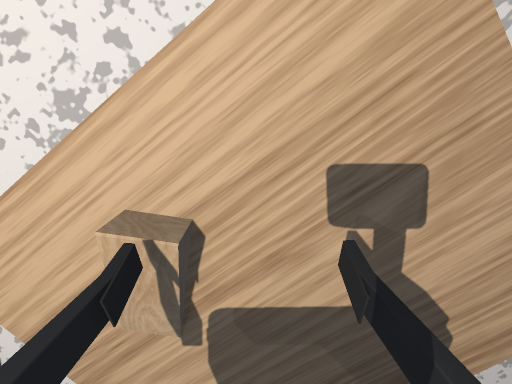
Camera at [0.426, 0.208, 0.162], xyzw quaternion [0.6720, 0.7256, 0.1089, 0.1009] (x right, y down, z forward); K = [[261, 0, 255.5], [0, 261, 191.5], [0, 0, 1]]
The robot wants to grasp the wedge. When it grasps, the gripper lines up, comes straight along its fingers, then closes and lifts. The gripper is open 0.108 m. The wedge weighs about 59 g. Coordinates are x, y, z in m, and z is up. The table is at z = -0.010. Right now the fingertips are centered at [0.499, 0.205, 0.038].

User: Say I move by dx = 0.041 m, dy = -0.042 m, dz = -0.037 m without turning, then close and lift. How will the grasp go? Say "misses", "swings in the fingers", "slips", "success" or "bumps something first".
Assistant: success

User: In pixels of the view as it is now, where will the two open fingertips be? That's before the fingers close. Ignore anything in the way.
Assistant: [104, 275] and [255, 273]

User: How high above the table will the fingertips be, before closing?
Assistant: 0.012 m
